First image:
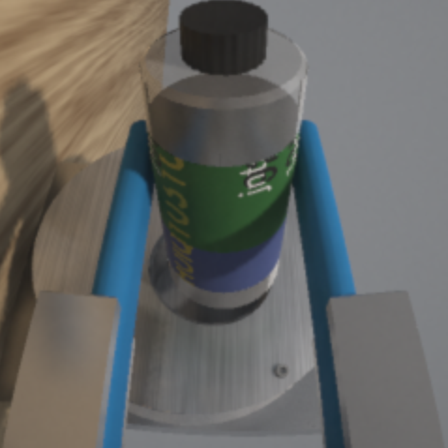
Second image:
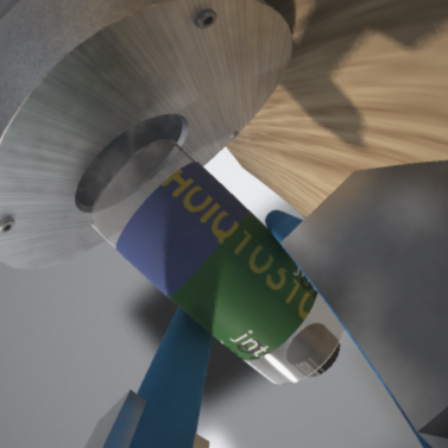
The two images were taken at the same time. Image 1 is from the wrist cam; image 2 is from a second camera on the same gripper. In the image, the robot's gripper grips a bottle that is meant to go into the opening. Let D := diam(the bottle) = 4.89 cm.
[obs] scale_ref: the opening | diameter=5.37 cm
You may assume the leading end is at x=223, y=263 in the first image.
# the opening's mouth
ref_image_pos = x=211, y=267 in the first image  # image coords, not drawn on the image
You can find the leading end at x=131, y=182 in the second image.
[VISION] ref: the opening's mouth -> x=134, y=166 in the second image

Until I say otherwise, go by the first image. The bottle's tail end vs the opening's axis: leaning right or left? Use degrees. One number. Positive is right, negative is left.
-7
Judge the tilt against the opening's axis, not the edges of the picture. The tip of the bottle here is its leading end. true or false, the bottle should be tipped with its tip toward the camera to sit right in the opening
false
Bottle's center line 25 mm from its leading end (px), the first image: x=223, y=230
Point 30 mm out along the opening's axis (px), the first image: x=218, y=233
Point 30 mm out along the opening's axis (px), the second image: x=177, y=219
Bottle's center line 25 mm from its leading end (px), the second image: x=173, y=221
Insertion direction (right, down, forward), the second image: [-0.63, -0.76, -0.17]
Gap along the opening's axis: 4.4 mm
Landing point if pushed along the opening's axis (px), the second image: x=125, y=174
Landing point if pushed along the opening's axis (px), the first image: x=222, y=267
